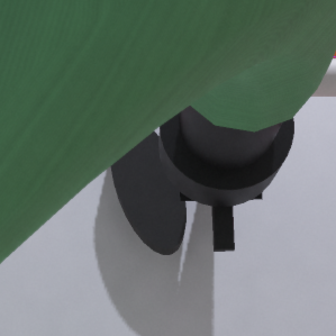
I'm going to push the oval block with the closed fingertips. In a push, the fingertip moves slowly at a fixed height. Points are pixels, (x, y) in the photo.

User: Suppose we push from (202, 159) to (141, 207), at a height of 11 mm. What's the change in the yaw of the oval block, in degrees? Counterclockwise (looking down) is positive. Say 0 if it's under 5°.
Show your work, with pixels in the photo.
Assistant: In the photo, it goes mostly left.
The center of mass is at (147, 185).
The push's line passes below the center of mass.
Pushing left, below the center of mass, turns it clockwise.
Answer: -30
